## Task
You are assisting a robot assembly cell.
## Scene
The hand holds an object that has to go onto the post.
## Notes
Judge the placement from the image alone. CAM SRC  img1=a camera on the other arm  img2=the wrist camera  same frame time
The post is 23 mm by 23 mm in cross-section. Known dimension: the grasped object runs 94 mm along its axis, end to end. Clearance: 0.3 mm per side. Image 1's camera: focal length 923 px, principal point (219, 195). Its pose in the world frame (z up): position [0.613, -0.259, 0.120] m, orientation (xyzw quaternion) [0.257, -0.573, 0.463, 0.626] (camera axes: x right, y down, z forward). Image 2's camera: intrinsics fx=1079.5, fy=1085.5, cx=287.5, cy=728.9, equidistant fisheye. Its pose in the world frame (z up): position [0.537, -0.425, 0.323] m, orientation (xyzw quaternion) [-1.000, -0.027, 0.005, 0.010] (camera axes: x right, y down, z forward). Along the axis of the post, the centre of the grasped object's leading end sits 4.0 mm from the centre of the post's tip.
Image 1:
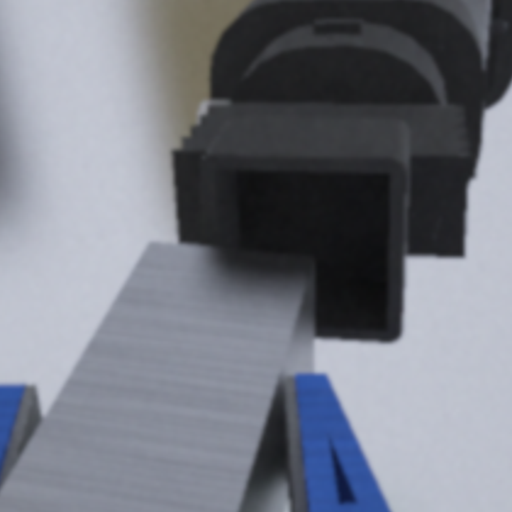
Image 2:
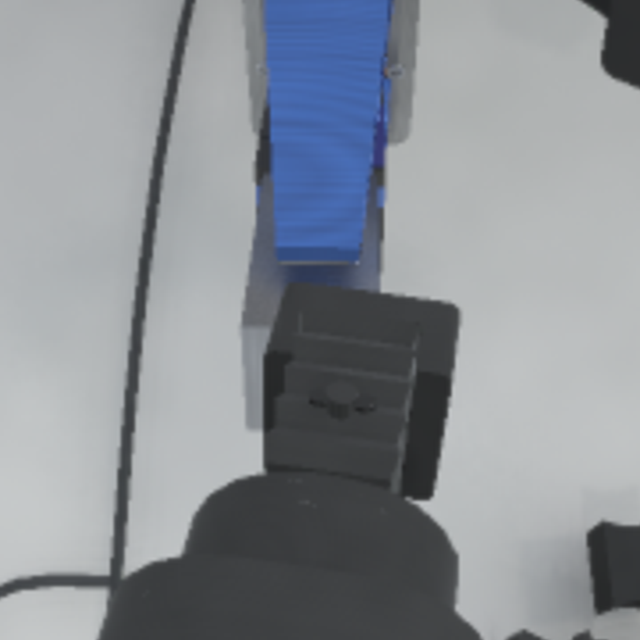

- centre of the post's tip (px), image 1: (234, 317)
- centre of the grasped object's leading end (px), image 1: (302, 251)
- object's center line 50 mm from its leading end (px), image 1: (335, 137)
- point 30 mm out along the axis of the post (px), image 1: (276, 211)
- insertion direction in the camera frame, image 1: [-0.25, 0.48, -0.84]
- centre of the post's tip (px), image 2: (310, 381)
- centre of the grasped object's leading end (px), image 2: (367, 356)
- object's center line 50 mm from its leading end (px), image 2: (317, 599)
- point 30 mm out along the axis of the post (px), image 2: (302, 506)
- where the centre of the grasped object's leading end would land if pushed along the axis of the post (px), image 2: (367, 341)
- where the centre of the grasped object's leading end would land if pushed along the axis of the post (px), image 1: (296, 267)
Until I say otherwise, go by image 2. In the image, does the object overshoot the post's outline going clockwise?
Yes.
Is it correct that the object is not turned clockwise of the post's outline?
No
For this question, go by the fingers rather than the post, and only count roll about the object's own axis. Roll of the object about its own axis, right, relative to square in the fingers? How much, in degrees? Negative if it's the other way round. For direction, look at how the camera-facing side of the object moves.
0
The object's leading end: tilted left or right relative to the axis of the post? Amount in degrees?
right, 7 degrees
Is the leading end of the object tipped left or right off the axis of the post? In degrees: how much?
right, 7 degrees
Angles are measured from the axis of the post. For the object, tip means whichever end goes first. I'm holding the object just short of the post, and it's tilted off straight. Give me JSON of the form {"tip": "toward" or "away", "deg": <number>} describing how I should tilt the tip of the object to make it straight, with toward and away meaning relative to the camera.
{"tip": "away", "deg": 3}
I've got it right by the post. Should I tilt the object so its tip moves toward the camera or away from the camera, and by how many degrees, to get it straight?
Tip away from the camera, 3°
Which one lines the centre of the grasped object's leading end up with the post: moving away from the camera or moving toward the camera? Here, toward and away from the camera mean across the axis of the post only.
away
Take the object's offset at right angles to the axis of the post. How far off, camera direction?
9.1 mm too close to the camera.
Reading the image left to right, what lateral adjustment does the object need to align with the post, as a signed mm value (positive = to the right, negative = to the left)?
-9.4 mm
